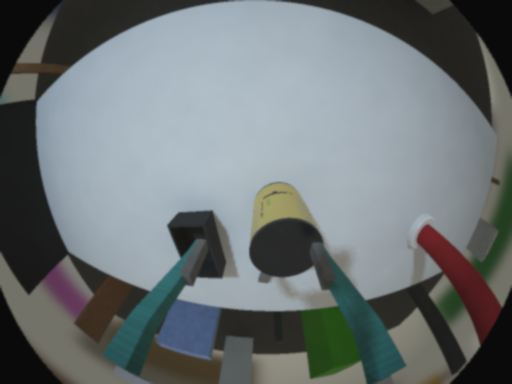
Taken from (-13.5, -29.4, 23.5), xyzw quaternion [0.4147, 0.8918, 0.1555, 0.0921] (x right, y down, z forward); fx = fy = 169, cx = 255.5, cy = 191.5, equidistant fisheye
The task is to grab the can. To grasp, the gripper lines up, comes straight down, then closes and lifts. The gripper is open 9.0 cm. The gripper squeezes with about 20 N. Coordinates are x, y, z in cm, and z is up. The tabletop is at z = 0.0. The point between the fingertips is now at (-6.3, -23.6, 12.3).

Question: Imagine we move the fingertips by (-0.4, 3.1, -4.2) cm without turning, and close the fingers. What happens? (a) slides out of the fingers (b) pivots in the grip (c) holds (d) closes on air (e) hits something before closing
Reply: c
